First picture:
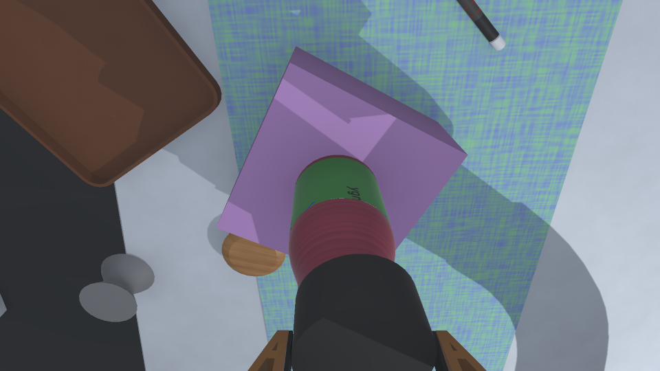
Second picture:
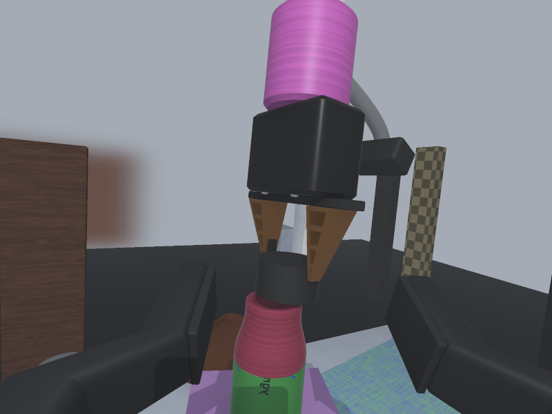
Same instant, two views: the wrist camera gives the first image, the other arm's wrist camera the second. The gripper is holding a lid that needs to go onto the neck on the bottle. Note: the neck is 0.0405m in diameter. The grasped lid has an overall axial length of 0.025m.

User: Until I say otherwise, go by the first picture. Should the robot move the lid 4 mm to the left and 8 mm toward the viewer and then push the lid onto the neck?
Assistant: No. That move goes the wrong way. Swing the lid's rear end 2.7° away from the viewer, pivoting on its leading end. Shift the lid 4 mm to the left and 8 mm away from the viewer. Then guide it straight on.

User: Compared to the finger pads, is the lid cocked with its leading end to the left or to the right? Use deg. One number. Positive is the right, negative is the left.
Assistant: -2.0
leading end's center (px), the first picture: [356, 302]
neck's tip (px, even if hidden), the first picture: [347, 308]
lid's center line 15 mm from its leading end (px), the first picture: [360, 335]
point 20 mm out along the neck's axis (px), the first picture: [351, 353]
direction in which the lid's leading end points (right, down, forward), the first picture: [-0.04, -0.44, 0.90]
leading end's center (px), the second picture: [286, 292]
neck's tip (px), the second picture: [274, 299]
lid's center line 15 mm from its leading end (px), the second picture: [288, 272]
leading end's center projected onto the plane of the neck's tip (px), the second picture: [285, 298]
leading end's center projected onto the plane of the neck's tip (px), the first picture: [355, 293]

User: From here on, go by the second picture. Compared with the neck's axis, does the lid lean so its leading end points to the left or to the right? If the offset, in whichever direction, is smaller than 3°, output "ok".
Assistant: ok

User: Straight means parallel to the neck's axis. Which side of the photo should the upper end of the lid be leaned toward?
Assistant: The left.
